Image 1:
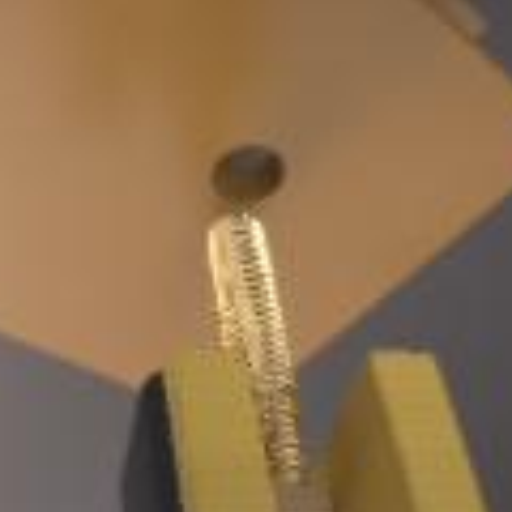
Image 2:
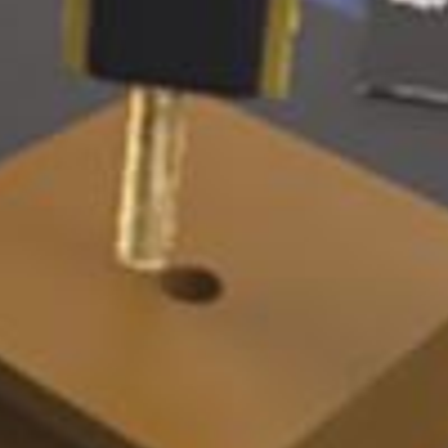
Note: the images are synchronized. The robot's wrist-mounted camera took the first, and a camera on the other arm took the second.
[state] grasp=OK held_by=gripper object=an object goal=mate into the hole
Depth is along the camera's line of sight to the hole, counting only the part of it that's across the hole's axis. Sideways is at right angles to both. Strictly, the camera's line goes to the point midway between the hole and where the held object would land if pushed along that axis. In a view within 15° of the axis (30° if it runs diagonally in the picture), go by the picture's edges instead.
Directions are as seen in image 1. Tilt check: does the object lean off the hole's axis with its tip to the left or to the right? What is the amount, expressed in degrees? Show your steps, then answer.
Tip at x=235, y=233
20 mm back along its center line: x=265, y=413
If it were straight, that would be at x=280, y=413
The difference has a component of 14.5 px to the left
At about 13.27 px/mm, that's 14.5 / 13.27 = 1.1 mm
Its back end leans asin(1.1 / 20) = 3° that way, so its tip points to the right
=> right, 3 degrees
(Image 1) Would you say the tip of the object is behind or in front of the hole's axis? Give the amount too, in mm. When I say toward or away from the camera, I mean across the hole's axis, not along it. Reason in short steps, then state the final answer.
Image 1: tip at x=235, y=233, hole at x=248, y=174
Image 2: tip at x=143, y=256, hole at x=191, y=284
Let g be the gap along the axis, d the offset away from image 1's camera, and s the offset to the right in image 1
s ≈ -2.6 mm
In image 1 it looks 4.6 mm out along the axis: 0.65 g + 0.76 d + 0.02 s = 4.6
In image 2 it looks 2.1 mm out along the axis: 0.82 g - 0.2 d - 0.54 s = 2.1
Solving: g = 1.9 mm, d = 4.5 mm
=> behind, 4.5 mm
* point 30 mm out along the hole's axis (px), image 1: x=330, y=462
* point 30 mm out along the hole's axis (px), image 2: x=224, y=11
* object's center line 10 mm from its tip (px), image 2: x=153, y=167
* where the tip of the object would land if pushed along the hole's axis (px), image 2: x=141, y=272
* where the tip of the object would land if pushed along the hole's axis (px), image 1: x=231, y=218
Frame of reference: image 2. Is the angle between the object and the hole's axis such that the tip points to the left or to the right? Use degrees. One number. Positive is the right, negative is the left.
0
